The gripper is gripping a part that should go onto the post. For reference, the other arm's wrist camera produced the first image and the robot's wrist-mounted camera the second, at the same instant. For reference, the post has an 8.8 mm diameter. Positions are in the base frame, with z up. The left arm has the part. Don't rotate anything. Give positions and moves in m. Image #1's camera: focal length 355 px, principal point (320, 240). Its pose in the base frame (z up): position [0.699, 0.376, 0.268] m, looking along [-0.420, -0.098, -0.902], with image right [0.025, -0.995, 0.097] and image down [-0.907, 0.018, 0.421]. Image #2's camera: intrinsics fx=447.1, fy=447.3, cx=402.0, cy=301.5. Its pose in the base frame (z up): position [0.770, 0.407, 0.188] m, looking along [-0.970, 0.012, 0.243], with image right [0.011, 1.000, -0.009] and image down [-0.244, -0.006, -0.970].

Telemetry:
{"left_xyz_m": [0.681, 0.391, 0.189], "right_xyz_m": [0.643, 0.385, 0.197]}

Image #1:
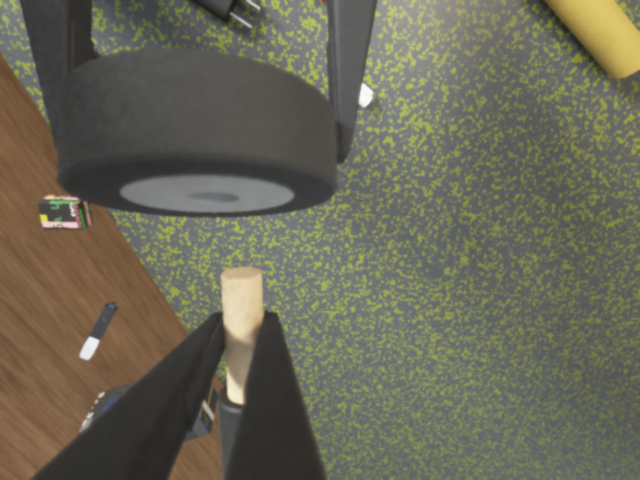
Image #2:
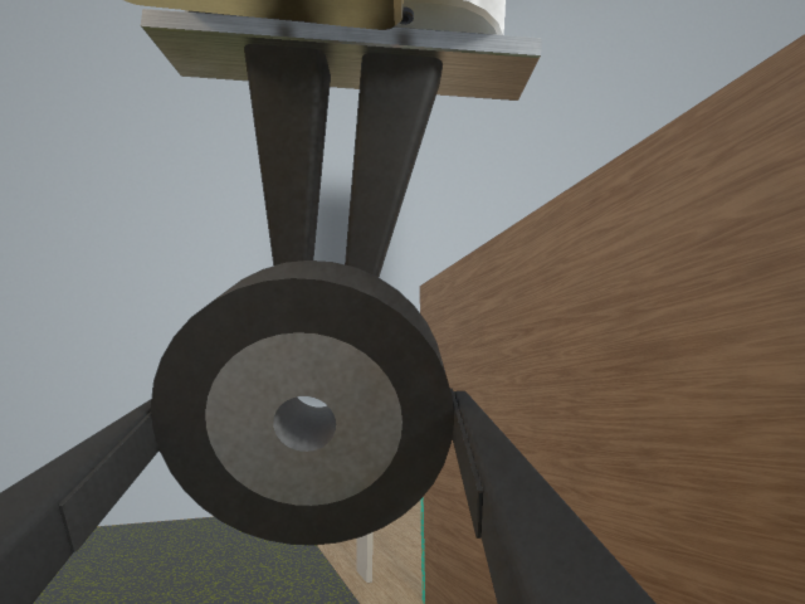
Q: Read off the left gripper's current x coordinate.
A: 0.681 m
